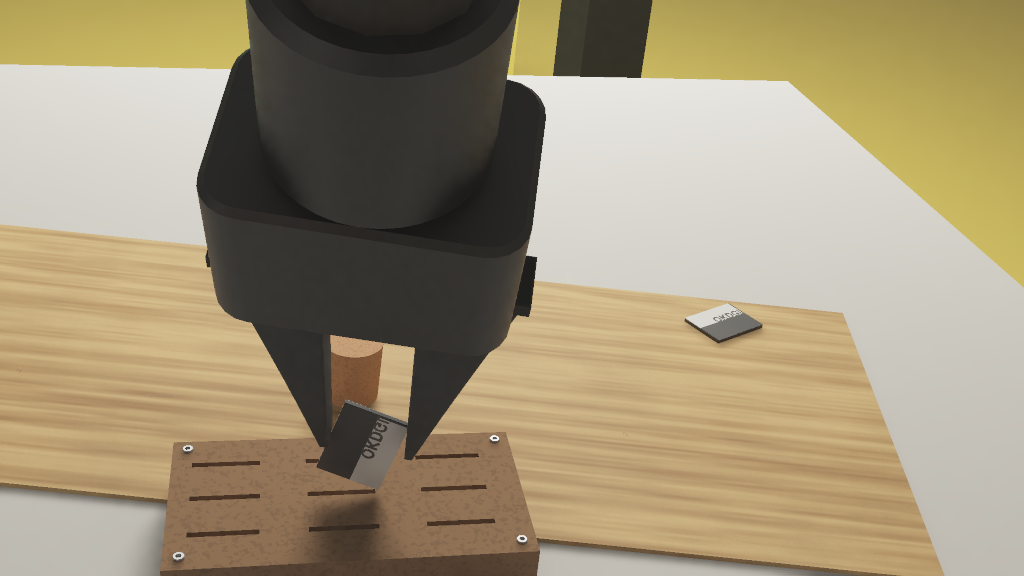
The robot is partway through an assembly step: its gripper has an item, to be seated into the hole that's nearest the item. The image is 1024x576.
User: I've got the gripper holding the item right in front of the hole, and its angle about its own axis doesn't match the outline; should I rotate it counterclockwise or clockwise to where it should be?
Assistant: Rotate it 13.1° counterclockwise.
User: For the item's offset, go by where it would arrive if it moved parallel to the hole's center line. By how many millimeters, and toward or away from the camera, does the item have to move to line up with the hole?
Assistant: 2 mm toward the camera.
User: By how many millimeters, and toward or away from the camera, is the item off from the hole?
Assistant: 2 mm away from the camera.
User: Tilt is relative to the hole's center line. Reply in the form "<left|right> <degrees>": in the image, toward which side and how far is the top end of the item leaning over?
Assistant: right 17.4
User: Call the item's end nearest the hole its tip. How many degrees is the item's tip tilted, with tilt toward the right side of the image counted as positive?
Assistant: -17.4°
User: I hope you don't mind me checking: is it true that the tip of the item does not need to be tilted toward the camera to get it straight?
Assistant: No
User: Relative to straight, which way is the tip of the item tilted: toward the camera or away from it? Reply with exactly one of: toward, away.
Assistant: away
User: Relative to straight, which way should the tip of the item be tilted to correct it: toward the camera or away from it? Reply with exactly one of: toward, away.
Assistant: toward
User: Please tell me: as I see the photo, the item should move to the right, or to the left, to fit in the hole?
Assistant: To the left
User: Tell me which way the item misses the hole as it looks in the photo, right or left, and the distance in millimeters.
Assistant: Right, 2 millimeters
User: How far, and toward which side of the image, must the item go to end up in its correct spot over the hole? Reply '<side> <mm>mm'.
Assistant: left 2mm
